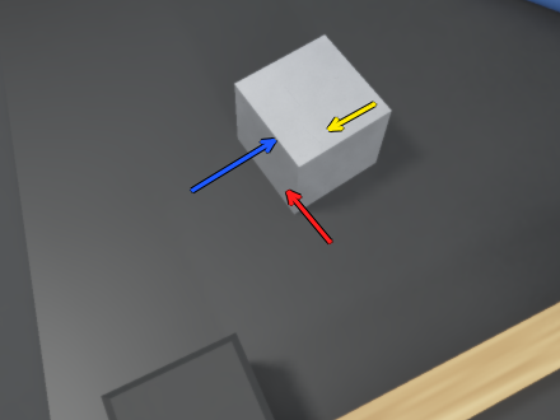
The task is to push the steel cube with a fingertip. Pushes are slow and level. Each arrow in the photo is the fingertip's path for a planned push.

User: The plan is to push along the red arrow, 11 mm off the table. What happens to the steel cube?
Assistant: It slides, and turns clockwise by about 15° (seen from above).
